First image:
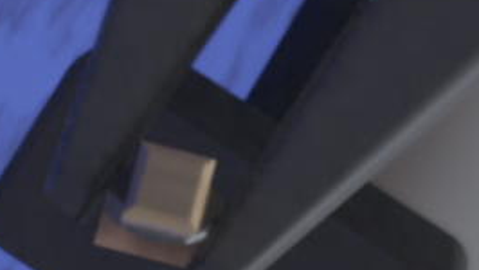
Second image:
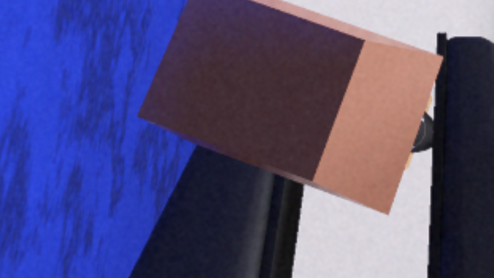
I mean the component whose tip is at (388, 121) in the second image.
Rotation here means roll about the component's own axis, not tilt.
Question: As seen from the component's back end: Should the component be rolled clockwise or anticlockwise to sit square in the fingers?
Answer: Anticlockwise
